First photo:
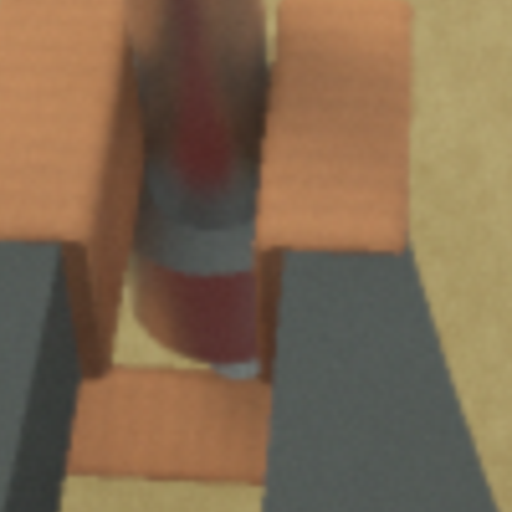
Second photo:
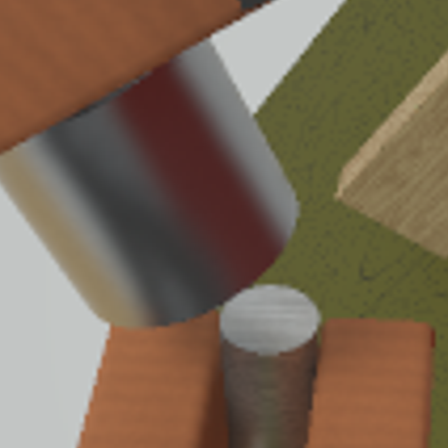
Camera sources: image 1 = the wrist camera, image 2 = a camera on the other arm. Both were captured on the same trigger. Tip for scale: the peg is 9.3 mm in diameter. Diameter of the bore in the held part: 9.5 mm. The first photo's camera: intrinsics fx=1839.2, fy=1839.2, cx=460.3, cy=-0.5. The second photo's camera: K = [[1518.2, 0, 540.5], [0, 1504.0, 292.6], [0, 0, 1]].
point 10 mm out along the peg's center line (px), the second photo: [266, 240]
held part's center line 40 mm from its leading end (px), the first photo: [203, 66]
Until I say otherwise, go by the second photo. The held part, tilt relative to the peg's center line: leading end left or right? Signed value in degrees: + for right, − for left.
22
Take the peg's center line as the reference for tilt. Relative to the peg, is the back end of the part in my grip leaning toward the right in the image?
No
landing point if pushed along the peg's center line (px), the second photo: [197, 322]
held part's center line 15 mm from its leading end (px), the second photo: [110, 118]
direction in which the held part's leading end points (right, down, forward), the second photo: [0.29, 0.69, 0.66]
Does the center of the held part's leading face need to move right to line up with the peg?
yes
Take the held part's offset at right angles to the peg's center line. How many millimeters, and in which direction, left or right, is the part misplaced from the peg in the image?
6.7 mm, left
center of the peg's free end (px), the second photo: [269, 318]
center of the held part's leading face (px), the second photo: [190, 245]
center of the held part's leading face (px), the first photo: [228, 266]
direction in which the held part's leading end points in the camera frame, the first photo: [-0.06, 0.53, 0.85]
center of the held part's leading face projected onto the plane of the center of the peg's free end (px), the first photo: [235, 268]
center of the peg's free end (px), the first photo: [241, 332]
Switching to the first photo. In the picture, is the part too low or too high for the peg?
It's too high in the picture.
